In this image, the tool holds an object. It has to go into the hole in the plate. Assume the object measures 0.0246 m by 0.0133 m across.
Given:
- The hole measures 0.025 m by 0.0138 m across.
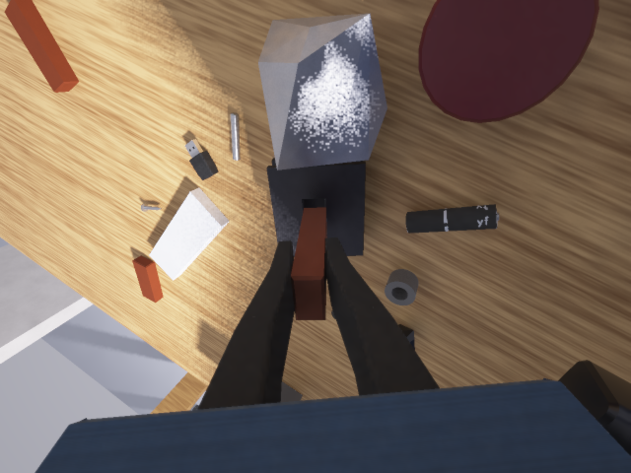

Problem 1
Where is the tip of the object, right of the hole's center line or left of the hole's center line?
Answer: right
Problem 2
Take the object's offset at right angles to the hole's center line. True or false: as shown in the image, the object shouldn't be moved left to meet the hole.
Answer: False
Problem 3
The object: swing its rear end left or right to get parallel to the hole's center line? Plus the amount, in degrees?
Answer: 0 deg
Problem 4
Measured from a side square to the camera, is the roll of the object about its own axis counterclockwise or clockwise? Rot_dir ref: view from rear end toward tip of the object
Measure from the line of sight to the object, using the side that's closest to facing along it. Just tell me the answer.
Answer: counterclockwise
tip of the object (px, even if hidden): (316, 224)
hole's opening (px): (314, 217)
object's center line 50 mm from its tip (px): (311, 274)
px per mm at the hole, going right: 1.5
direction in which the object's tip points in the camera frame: [0.05, -0.50, 0.86]
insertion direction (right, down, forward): [0.05, -0.50, 0.86]
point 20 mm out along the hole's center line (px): (313, 232)
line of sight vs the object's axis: 28 deg
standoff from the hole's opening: 10 mm
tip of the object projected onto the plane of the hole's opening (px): (316, 217)
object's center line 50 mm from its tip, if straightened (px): (311, 274)
